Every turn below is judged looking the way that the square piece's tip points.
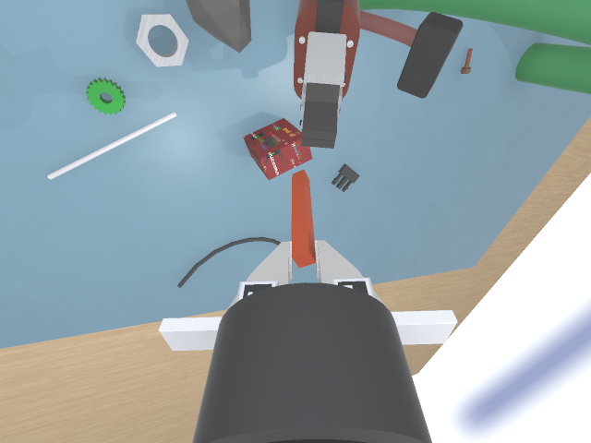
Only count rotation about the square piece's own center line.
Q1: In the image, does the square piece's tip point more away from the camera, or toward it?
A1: away
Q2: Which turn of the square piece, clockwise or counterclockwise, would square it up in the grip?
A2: clockwise
